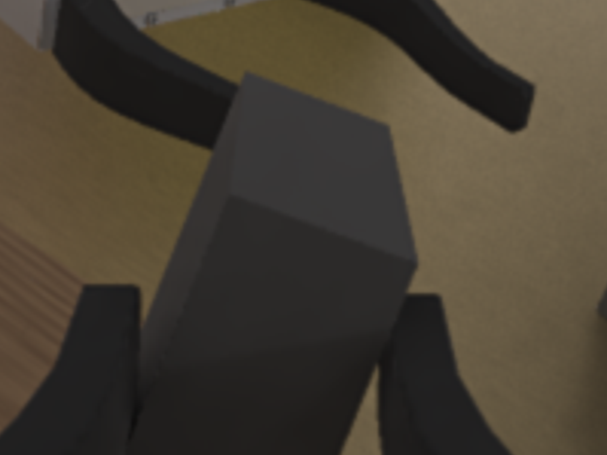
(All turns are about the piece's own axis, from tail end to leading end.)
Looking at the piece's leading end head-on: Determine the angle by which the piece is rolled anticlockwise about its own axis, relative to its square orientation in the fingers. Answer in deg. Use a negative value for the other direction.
+19
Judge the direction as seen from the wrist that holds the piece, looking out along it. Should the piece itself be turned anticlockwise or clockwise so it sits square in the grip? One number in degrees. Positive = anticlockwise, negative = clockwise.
+19
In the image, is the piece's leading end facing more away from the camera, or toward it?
away
